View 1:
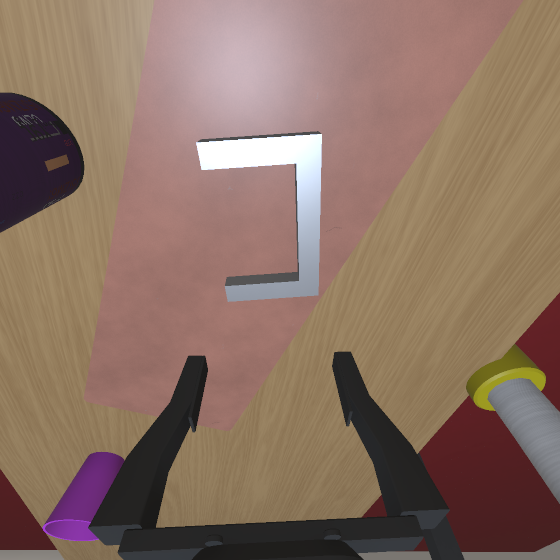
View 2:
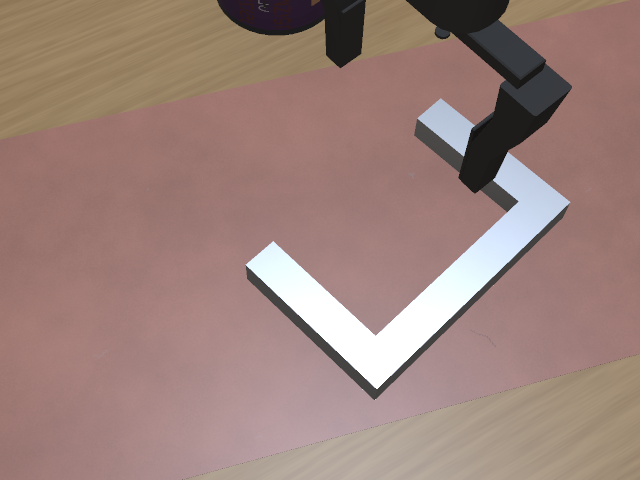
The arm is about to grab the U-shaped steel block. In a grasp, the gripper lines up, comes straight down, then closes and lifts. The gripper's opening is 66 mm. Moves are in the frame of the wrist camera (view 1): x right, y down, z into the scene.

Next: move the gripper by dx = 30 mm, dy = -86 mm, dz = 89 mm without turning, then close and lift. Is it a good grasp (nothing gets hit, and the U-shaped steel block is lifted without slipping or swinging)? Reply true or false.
false

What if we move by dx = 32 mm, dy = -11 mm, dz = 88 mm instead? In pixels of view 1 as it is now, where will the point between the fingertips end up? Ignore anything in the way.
(312, 318)

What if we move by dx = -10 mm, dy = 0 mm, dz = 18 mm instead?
(254, 352)
